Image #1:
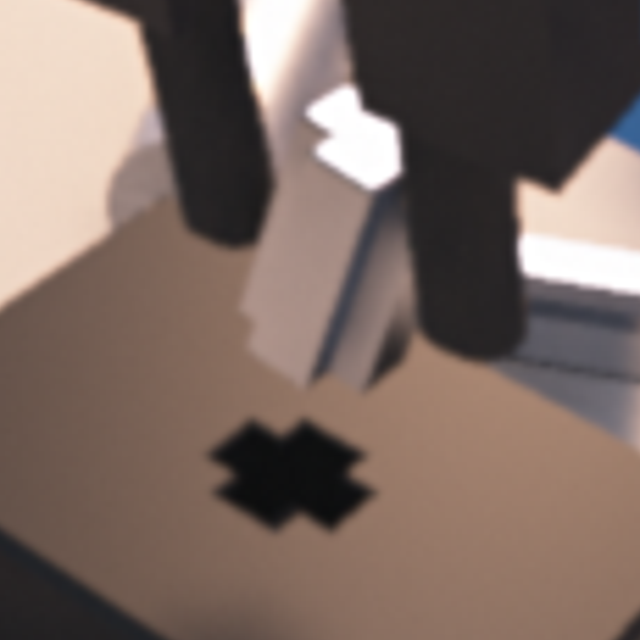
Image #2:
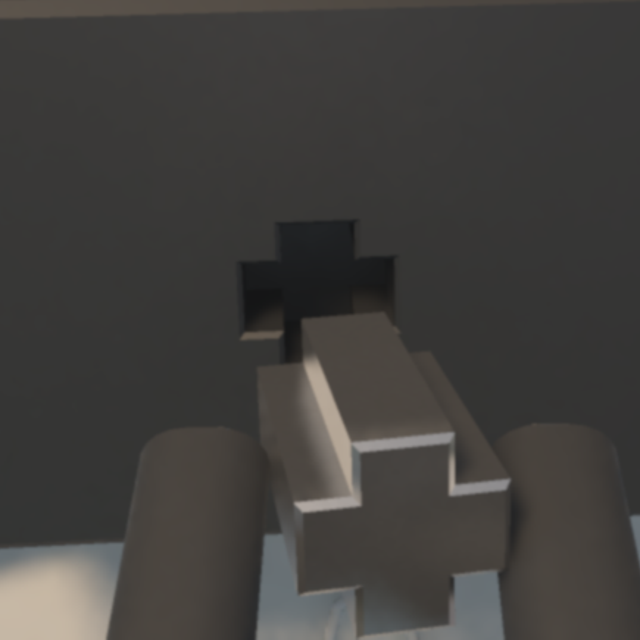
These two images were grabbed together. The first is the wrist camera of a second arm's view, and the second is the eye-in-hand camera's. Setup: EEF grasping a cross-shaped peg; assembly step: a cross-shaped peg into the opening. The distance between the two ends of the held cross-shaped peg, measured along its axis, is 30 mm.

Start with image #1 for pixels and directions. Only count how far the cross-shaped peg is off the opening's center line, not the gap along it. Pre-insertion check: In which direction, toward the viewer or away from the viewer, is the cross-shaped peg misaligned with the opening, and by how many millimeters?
Toward the viewer, 1.9 mm
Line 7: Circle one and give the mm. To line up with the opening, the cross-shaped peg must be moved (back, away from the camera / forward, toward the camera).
Back, away from the camera, 1.9 mm
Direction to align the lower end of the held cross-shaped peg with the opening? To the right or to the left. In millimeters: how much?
0.8 mm left
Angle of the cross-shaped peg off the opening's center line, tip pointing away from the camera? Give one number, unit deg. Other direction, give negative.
+0.7
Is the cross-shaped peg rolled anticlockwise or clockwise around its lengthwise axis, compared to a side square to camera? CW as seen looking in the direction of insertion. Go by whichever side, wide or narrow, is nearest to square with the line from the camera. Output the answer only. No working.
clockwise
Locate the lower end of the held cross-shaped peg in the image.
(319, 340)
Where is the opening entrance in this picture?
(290, 473)
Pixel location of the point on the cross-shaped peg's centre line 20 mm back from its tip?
(364, 210)
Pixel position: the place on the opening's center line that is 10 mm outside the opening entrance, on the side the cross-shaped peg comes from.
(300, 414)
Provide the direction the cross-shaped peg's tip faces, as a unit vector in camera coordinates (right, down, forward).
[-0.15, 0.74, 0.65]
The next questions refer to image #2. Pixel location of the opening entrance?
(319, 297)
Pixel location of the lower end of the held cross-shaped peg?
(344, 394)
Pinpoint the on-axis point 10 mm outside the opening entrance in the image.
(322, 331)
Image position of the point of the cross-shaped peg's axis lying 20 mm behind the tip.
(381, 483)
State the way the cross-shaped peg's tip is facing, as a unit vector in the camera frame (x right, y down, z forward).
[-0.18, -0.27, 0.95]
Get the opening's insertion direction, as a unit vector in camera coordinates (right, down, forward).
[-0.07, -0.33, 0.94]
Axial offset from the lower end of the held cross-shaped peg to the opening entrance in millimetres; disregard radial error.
23.8 mm
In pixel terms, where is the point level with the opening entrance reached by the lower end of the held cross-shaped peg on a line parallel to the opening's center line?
(333, 306)
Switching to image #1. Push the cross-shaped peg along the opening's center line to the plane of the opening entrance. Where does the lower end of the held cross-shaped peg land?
(295, 485)
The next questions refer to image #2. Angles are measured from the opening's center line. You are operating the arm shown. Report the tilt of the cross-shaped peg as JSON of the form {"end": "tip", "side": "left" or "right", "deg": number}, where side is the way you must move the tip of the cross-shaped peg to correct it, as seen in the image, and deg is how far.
{"end": "tip", "side": "right", "deg": 6.8}
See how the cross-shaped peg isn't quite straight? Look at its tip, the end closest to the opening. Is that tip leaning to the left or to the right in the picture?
Left
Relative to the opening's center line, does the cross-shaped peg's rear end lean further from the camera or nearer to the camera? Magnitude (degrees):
2.4° nearer
